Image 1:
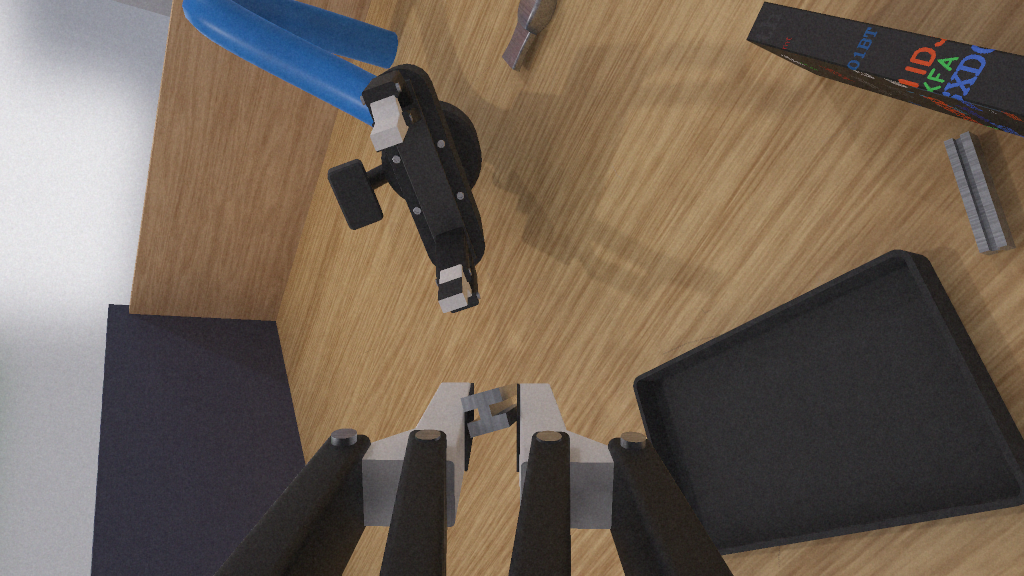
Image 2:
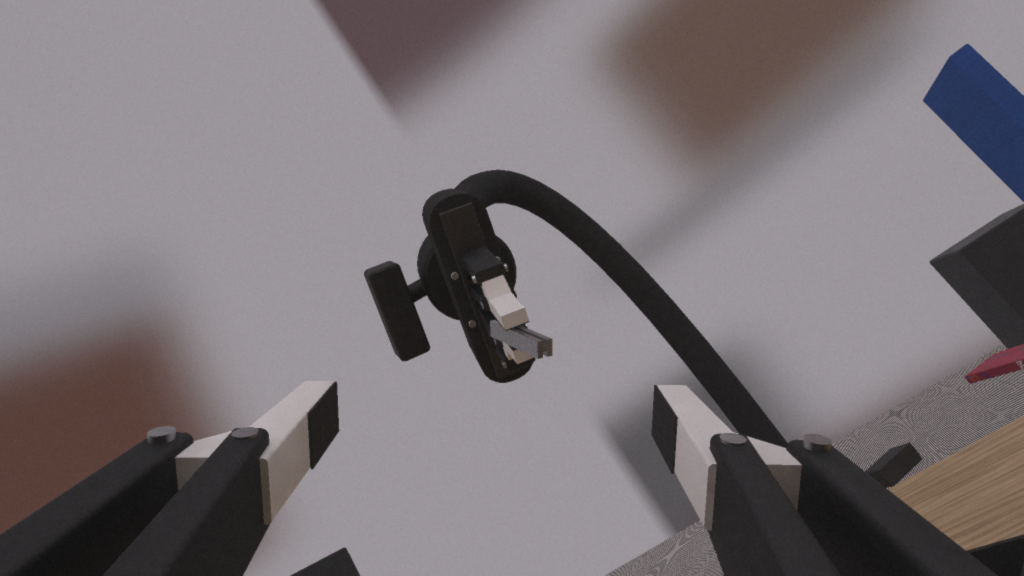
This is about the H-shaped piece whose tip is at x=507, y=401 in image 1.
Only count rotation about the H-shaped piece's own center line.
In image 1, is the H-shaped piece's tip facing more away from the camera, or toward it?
Away
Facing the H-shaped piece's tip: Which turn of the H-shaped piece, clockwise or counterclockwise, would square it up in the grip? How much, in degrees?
16° counterclockwise
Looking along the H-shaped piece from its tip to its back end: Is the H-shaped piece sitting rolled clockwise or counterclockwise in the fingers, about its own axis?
Clockwise
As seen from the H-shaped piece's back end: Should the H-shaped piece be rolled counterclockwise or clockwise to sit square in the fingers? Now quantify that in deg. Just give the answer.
16° clockwise
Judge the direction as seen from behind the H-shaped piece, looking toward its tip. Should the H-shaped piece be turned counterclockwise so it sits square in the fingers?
No
